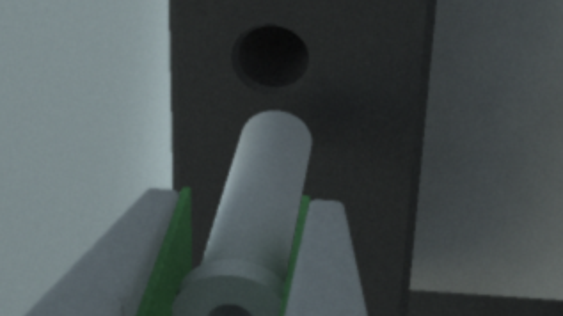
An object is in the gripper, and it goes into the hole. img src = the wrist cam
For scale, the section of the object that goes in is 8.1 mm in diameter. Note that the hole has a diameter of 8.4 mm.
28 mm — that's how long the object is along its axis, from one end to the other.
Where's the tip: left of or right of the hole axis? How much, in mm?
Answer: Right, 2.8 mm

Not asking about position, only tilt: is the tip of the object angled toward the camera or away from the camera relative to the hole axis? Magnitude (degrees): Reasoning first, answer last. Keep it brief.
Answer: Tip at (276, 140)
20 mm back along its center line: (245, 262)
If it were straight, that would be at (245, 262)
The difference has a component of 0.0 px away from the camera
At about 8.07 px/mm, that's 0.0 / 8.07 = 0.0 mm
Its tail end leans asin(0.0 / 20) = 0° that way
Final answer: 0°

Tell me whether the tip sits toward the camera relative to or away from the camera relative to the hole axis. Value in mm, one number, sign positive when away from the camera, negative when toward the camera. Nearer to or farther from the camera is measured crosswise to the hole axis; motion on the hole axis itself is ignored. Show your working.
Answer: Tip at (276, 140), hole at (272, 59)
Gap along the axis ≈ 6.1 mm
Pushed straight in, it lands at (283, 110)
Its miss has a component of 46.4 px away from the camera
Scale that way ≈ 7.14 px/mm
Offset = 46.4 / 7.14 = 6.5 mm
Final answer: 6.5

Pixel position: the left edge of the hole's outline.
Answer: (237, 51)

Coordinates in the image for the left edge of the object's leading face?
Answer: (242, 132)

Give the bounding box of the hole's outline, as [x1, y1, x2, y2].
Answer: [237, 28, 308, 90]
